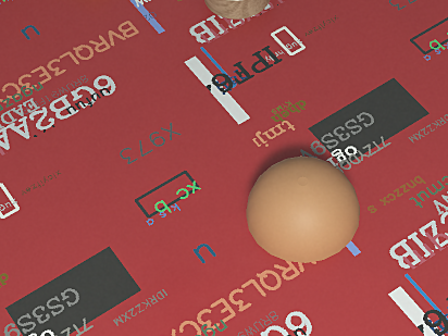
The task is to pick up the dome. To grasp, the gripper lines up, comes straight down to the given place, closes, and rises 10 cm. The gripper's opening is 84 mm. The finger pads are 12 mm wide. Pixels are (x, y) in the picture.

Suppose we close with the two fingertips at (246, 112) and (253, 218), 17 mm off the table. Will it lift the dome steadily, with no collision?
No
